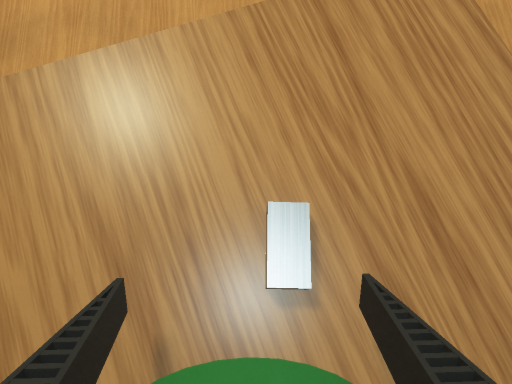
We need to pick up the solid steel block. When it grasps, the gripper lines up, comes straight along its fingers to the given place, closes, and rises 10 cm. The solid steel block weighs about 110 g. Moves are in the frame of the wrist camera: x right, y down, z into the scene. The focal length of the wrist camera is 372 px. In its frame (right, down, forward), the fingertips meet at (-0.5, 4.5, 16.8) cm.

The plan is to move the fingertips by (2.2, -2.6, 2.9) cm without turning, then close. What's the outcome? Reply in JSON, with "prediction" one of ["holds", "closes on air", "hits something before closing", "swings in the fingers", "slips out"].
{"prediction": "holds"}
